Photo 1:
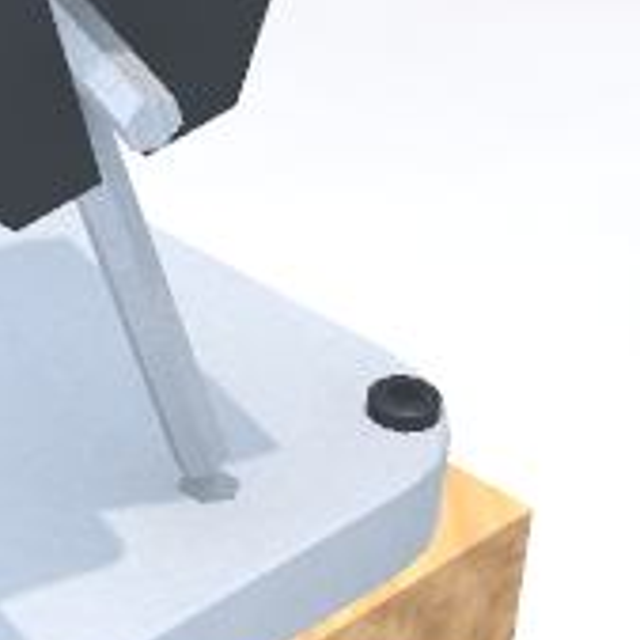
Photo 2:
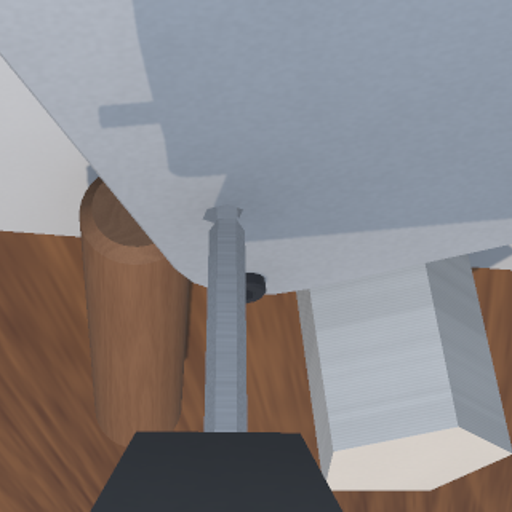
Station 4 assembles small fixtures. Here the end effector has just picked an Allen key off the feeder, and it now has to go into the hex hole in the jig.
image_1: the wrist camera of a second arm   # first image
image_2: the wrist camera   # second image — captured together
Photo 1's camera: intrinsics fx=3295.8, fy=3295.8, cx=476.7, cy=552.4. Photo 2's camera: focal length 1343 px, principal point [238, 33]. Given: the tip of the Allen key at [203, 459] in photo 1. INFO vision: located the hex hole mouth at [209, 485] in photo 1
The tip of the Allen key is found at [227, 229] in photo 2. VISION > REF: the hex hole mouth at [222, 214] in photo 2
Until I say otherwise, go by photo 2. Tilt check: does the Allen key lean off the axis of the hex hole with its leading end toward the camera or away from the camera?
away

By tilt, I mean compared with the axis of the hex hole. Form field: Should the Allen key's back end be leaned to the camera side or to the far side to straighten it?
The back end should be leaned 23° to the far side.

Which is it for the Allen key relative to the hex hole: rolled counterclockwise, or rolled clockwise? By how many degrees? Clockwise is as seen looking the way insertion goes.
19 degrees clockwise

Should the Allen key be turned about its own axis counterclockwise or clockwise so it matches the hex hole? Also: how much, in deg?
19 degrees counterclockwise

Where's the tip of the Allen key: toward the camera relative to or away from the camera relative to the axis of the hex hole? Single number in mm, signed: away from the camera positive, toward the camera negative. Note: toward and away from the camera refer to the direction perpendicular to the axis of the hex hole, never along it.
-0.4

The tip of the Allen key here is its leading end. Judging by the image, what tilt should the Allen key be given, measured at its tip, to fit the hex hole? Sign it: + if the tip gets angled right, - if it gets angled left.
-4°

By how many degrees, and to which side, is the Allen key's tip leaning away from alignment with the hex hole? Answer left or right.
4 degrees, right
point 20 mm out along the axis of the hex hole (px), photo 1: [232, 199]
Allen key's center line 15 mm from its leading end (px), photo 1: [142, 297]
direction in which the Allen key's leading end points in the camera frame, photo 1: [0.17, 0.60, 0.78]
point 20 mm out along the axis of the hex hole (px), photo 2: [245, 418]
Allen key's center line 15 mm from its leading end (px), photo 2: [226, 343]
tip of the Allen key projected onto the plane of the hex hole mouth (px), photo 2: [225, 211]
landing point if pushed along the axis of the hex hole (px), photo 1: [201, 485]

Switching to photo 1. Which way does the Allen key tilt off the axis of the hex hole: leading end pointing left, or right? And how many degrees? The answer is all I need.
16 degrees right
